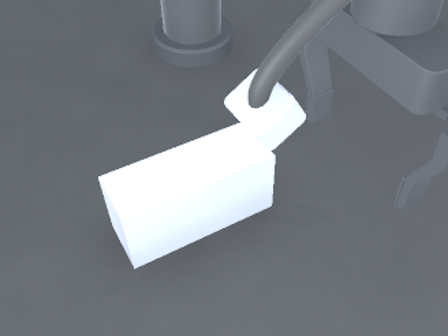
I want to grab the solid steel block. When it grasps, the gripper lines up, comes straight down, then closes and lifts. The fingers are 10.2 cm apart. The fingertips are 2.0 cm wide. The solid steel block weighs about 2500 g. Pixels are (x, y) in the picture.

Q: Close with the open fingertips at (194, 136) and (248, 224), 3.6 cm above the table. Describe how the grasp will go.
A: It swings in the fingers, since they grip too far from its center of mass.
